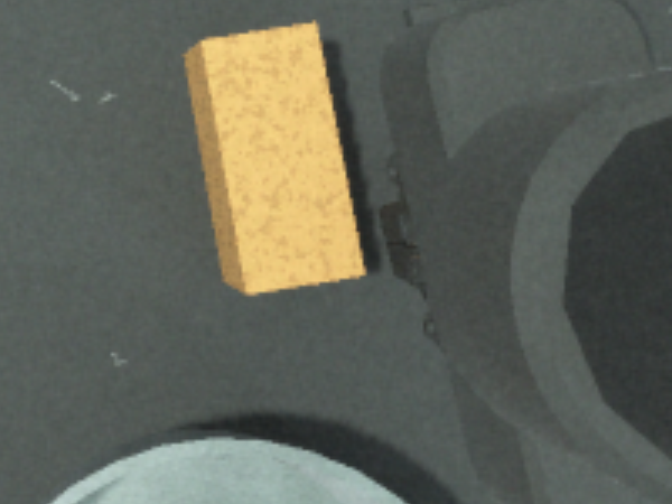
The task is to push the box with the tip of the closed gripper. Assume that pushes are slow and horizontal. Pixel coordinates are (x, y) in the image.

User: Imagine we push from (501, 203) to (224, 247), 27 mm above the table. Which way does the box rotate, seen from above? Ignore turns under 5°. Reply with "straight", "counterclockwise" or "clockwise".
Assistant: clockwise
